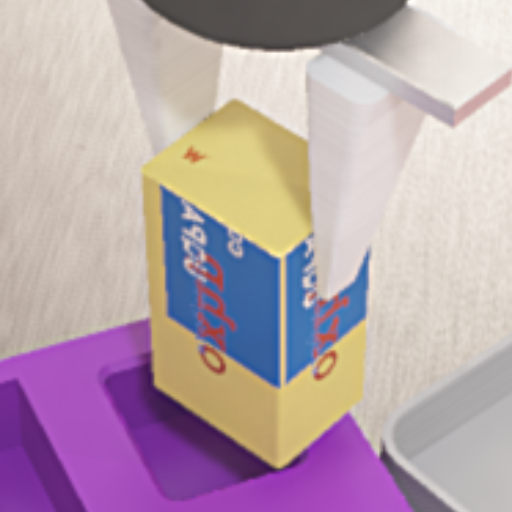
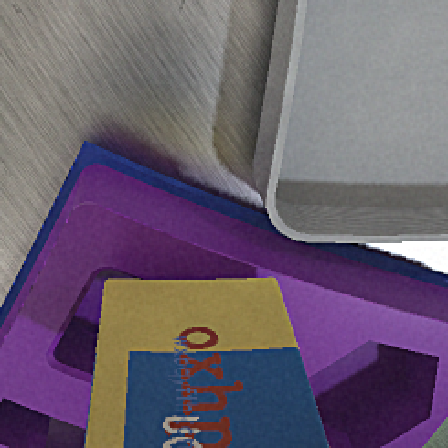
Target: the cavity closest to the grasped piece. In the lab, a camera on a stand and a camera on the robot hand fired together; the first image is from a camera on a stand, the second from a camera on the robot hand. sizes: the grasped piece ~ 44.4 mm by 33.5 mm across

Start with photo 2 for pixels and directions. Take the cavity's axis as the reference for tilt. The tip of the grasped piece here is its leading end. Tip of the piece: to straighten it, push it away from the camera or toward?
Away

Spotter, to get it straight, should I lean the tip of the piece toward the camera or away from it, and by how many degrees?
Away from the camera, 3°

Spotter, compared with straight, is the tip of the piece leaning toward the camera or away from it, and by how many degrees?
Toward the camera, 3°

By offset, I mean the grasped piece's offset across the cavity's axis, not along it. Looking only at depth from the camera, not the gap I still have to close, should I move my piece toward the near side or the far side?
Toward the far side.

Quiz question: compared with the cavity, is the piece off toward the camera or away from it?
Toward it

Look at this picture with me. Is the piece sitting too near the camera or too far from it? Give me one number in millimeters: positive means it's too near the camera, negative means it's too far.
+11.0 mm

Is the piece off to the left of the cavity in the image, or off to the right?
It's off to the right.

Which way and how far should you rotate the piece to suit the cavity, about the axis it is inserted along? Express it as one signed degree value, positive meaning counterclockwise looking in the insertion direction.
-24°

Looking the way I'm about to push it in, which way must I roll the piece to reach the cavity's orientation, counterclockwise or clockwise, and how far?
Clockwise, 24°.

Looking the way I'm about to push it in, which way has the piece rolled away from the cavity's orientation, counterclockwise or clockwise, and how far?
Counterclockwise, 24°.
